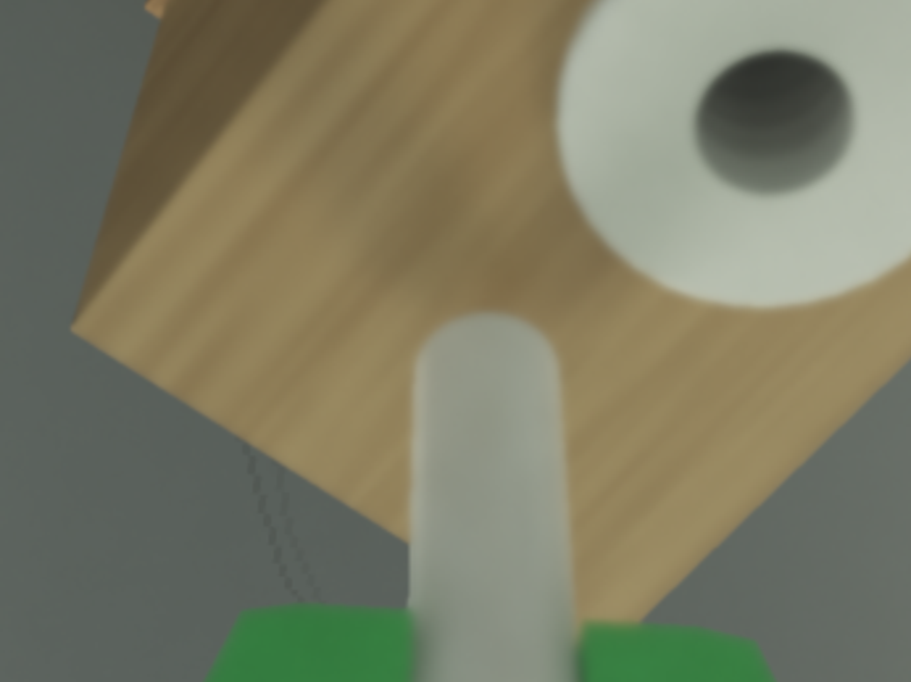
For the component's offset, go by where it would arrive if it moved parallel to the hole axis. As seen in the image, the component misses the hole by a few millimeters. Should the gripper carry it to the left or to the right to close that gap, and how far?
To the right, 15.3 mm

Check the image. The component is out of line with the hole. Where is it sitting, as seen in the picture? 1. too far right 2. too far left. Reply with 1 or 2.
2

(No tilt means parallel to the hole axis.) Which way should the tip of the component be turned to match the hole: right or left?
Right

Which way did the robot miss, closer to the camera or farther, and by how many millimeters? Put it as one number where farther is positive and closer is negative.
+12.2 mm
